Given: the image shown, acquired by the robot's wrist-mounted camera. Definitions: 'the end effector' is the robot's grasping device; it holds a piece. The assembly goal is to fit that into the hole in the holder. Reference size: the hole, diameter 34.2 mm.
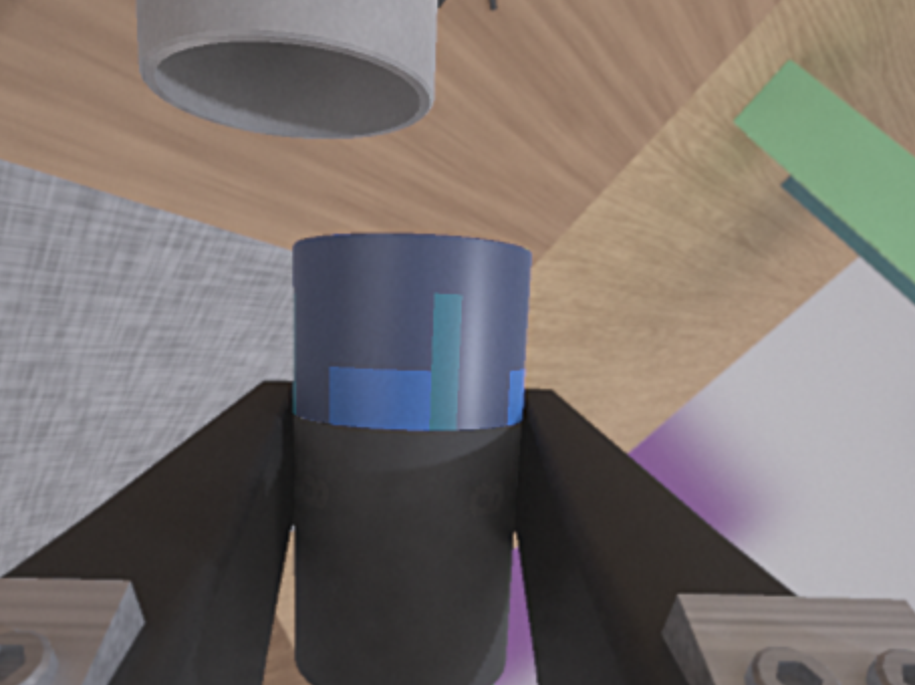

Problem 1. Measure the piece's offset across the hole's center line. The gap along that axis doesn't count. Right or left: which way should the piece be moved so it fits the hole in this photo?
left
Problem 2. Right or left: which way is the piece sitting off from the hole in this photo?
right
